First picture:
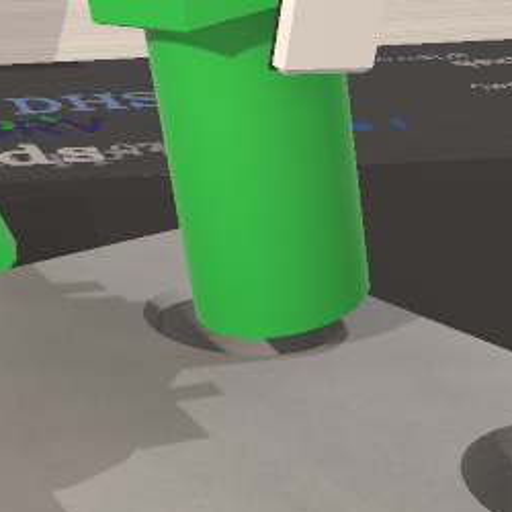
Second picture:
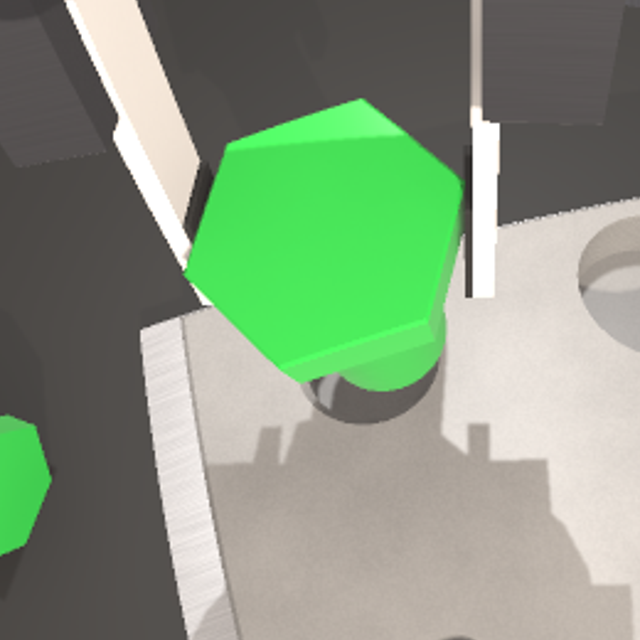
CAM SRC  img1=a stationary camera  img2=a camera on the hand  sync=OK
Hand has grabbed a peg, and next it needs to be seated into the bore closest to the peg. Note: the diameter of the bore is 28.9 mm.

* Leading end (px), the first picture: (280, 296)
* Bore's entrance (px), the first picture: (241, 316)
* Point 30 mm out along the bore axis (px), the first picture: (260, 139)
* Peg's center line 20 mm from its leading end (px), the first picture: (264, 183)
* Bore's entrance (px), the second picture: (367, 356)
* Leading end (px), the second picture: (383, 328)
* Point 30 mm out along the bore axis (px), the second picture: (345, 287)
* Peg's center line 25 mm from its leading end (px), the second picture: (365, 298)
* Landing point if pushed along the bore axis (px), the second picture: (386, 338)
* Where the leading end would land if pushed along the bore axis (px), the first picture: (277, 322)
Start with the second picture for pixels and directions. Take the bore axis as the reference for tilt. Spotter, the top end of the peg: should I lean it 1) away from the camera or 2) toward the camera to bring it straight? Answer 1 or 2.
1
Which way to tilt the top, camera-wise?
Away from the camera.
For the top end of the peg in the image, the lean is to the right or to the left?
left
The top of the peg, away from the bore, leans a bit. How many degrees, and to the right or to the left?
5° to the left
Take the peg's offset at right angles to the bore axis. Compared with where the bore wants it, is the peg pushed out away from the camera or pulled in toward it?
Pushed out
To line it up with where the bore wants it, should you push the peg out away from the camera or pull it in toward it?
Pull in
